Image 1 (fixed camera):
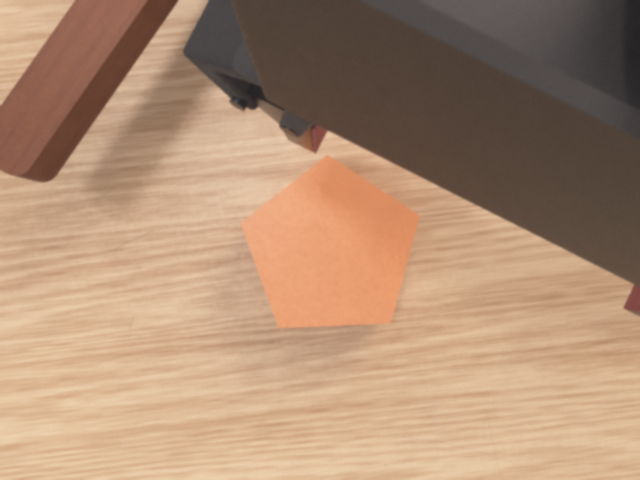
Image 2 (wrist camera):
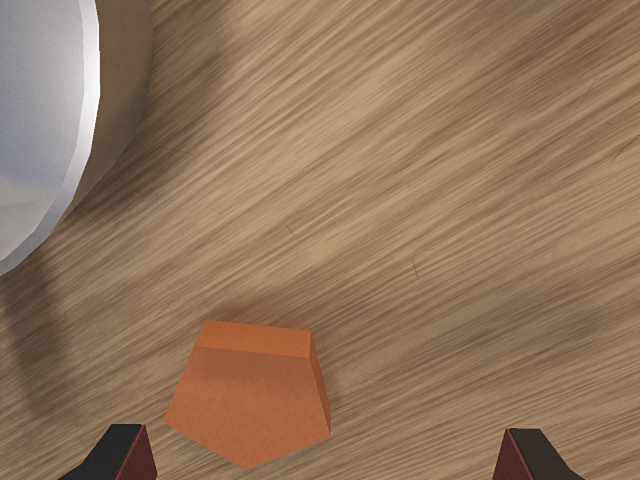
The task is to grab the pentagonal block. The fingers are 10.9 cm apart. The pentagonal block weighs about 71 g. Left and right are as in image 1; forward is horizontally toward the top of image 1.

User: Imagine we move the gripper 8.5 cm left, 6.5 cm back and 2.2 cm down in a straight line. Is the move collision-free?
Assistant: Yes.
